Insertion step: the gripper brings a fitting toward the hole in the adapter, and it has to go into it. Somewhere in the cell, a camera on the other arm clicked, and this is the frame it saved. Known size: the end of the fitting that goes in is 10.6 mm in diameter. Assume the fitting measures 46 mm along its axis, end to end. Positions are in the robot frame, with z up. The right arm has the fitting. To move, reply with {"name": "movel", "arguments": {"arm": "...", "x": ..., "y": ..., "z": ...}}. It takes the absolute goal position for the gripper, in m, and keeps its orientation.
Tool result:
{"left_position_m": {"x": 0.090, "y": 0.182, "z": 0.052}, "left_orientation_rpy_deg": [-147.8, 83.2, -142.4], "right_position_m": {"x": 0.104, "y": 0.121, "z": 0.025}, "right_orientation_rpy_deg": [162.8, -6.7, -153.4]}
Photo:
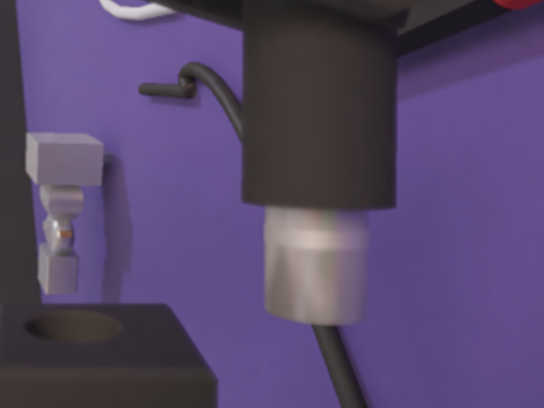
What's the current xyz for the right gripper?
{"x": 0.104, "y": 0.121, "z": 0.025}
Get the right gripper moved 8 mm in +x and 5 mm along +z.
{"name": "movel", "arguments": {"arm": "right", "x": 0.112, "y": 0.121, "z": 0.030}}
